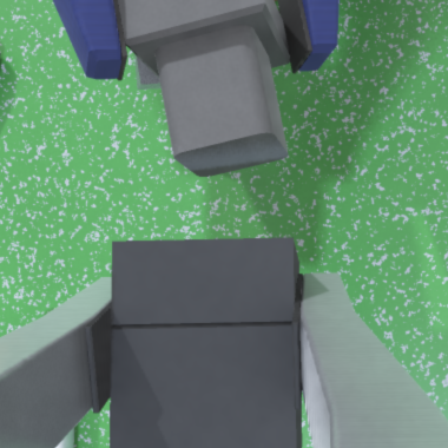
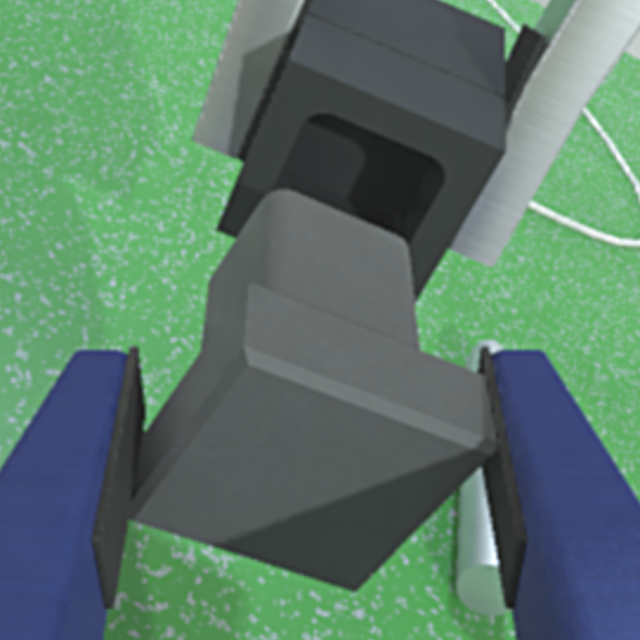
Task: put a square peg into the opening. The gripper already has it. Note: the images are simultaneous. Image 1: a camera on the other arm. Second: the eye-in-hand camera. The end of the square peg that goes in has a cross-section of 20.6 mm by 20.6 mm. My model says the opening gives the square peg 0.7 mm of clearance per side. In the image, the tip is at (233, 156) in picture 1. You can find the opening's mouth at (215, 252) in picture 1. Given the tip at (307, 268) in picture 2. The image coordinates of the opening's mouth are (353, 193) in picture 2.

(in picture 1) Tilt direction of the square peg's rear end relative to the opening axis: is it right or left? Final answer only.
left

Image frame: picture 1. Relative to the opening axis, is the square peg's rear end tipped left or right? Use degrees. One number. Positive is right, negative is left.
-10.1

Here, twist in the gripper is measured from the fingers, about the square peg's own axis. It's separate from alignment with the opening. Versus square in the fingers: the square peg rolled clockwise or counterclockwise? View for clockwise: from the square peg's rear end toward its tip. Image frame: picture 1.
clockwise

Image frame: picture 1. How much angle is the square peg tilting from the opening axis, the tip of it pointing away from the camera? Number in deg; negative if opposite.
-1.5

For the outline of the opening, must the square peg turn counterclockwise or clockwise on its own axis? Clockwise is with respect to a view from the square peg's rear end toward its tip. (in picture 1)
counterclockwise
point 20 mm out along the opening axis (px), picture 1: (215, 156)
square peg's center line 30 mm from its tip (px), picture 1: (207, 20)
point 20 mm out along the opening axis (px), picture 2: (333, 280)
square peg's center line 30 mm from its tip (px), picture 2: (306, 467)
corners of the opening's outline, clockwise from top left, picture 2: (311, 105), (454, 165), (392, 274), (258, 218)
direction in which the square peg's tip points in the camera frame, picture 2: [0.00, -0.53, 0.85]
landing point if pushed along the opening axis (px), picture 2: (329, 182)
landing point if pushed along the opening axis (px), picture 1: (234, 252)

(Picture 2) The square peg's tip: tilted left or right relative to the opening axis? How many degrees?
left, 10.0°

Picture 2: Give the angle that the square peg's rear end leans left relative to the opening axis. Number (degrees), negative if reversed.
-10.0

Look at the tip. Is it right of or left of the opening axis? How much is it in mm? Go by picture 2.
left, 3.7 mm

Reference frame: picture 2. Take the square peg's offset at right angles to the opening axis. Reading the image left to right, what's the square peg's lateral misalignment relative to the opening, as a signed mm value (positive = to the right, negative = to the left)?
-3.7 mm
